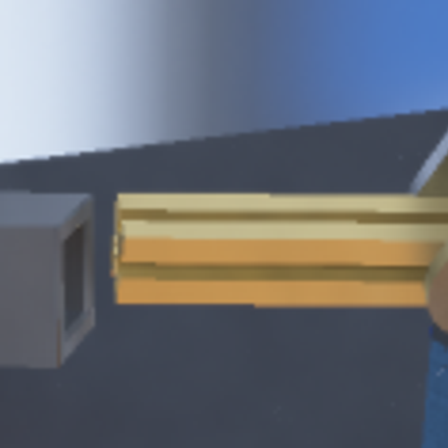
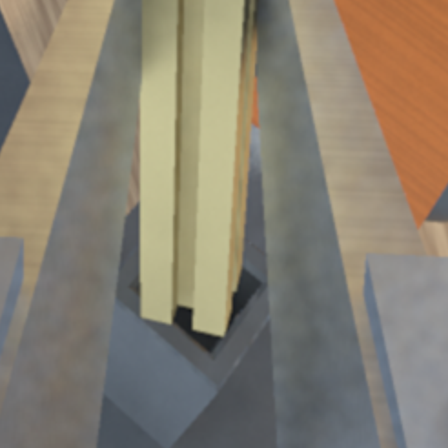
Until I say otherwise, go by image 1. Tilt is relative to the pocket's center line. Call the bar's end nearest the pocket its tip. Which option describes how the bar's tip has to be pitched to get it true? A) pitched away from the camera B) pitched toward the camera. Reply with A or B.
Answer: A
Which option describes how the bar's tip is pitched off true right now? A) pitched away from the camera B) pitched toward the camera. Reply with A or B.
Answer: B
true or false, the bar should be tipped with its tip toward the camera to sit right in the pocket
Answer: false
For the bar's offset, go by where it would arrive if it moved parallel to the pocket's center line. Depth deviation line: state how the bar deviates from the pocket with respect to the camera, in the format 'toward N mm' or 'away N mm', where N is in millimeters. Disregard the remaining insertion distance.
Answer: toward 1 mm
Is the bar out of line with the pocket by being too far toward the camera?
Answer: Yes
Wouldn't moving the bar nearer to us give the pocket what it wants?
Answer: No
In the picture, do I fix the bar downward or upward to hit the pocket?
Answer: Fix it downward in the picture.
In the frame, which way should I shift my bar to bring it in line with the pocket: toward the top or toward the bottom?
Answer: bottom
